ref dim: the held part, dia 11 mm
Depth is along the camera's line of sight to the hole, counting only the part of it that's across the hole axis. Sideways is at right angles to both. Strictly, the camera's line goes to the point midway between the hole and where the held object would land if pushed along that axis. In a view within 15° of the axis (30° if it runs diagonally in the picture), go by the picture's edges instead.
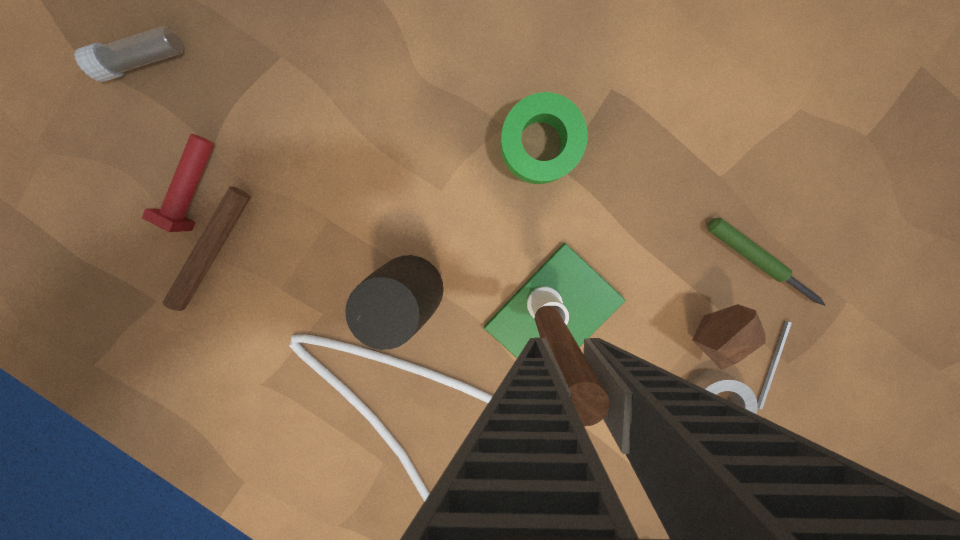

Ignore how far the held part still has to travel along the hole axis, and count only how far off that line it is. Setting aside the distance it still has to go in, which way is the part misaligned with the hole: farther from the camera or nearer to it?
Nearer
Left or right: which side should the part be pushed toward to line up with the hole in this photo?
right
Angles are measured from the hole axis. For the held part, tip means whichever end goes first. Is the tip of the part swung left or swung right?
It's swung right.
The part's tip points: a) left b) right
b
